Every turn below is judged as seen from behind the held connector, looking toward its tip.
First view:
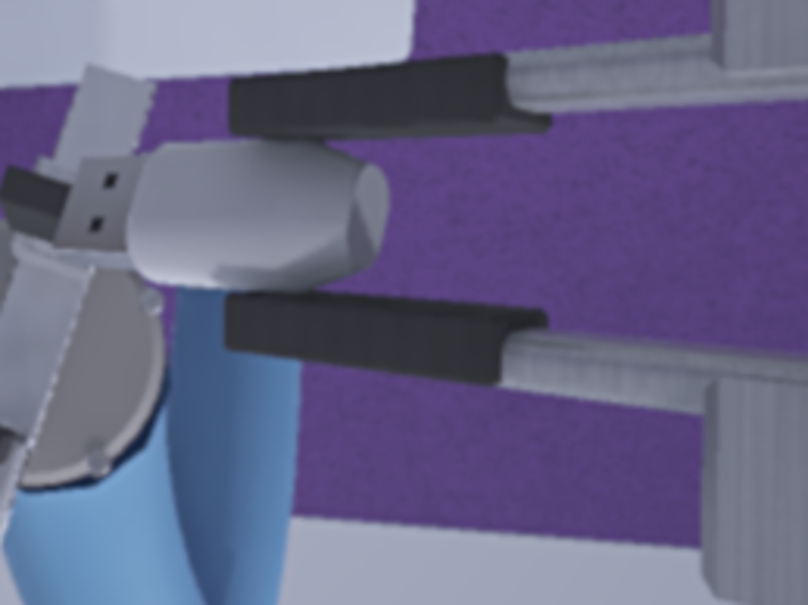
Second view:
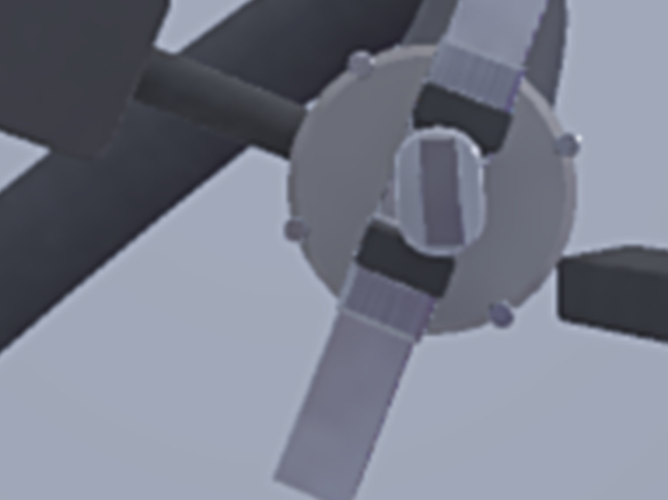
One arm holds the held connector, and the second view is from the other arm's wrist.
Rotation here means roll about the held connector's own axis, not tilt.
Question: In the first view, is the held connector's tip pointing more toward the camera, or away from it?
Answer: away

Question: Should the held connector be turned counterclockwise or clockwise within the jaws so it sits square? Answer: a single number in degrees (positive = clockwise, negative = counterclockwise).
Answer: -25

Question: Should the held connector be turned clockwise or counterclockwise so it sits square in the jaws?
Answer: counterclockwise
